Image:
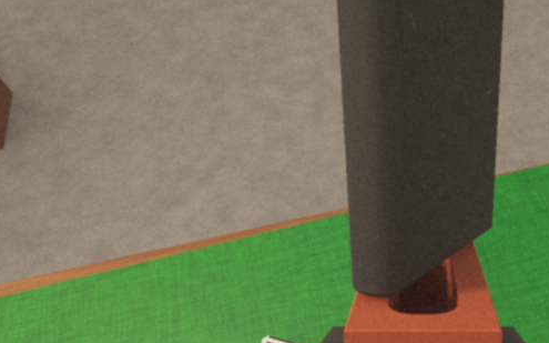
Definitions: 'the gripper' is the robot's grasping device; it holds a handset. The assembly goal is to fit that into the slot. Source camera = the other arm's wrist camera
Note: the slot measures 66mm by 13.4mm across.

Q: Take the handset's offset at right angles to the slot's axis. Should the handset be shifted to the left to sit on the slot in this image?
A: Yes
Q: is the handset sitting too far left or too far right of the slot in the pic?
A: too far right
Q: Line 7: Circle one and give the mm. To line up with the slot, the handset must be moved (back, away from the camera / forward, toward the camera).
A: Forward, toward the camera, 1.8 mm
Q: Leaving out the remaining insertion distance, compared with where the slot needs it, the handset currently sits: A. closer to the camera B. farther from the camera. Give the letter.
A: B
